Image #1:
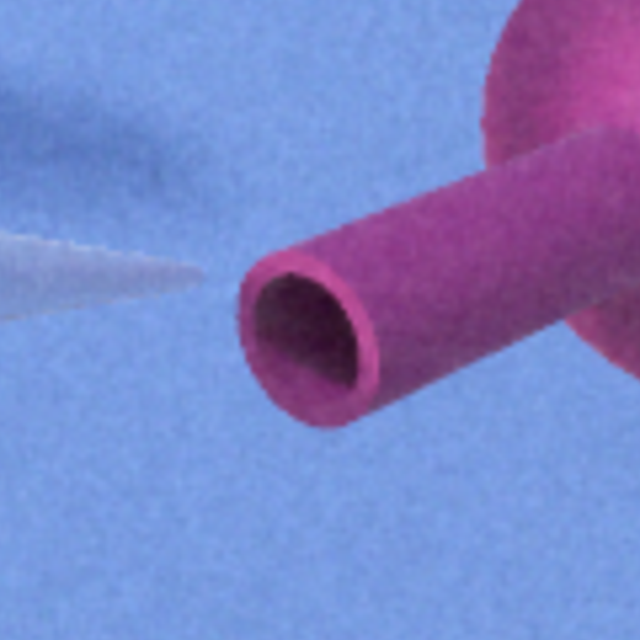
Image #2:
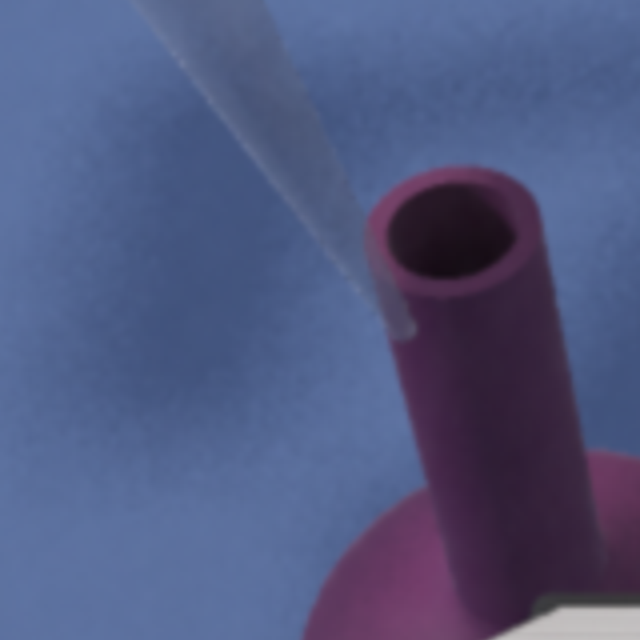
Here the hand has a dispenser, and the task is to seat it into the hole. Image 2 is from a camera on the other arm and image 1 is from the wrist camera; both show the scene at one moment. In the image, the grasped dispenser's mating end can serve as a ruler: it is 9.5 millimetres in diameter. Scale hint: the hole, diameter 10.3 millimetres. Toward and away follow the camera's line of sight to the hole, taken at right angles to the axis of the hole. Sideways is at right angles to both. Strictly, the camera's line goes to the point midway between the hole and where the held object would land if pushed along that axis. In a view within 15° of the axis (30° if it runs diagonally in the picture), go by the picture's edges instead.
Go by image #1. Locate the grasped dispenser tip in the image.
(195, 275)
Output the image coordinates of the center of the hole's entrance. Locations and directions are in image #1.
(305, 339)
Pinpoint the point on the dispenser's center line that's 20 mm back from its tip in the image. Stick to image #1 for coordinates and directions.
(39, 276)
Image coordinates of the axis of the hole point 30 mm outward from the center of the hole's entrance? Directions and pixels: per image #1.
(15, 466)
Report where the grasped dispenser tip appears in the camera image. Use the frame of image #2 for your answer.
(404, 332)
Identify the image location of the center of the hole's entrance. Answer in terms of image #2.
(452, 230)
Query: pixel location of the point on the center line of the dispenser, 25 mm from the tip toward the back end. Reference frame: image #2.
(246, 73)
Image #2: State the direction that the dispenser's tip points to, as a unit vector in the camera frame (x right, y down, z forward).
[0.33, 0.67, 0.66]
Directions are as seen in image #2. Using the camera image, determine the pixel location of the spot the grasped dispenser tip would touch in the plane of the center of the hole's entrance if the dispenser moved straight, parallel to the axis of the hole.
(405, 335)
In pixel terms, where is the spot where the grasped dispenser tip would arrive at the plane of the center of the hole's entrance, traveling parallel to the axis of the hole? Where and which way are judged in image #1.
(199, 274)
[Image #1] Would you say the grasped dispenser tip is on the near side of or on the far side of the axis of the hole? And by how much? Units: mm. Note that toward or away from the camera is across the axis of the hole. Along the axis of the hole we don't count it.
Far side, 7.8 mm
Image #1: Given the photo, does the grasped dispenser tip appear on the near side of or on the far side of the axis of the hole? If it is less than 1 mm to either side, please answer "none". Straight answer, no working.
Far side
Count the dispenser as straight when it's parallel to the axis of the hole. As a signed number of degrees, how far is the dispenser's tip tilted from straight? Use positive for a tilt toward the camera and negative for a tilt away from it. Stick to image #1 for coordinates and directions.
-14.6°
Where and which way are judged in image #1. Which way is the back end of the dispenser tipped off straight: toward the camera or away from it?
The back end is tipped toward the camera.
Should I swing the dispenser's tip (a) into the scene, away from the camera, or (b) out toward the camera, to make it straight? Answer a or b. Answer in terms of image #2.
a
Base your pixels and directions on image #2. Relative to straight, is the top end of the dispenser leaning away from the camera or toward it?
It leans 11.3 degrees away from the camera.
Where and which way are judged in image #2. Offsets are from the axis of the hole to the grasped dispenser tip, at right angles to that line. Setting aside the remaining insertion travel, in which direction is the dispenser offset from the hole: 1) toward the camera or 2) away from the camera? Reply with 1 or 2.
1
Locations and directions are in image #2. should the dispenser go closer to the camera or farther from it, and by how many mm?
farther from the camera, 9.5 mm
